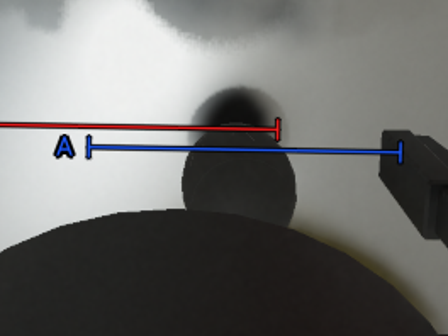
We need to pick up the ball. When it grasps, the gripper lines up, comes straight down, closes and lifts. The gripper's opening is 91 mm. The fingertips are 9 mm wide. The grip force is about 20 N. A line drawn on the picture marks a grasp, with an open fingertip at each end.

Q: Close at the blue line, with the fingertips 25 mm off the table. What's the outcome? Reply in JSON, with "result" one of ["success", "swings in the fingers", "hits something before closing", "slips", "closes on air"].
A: {"result": "slips"}
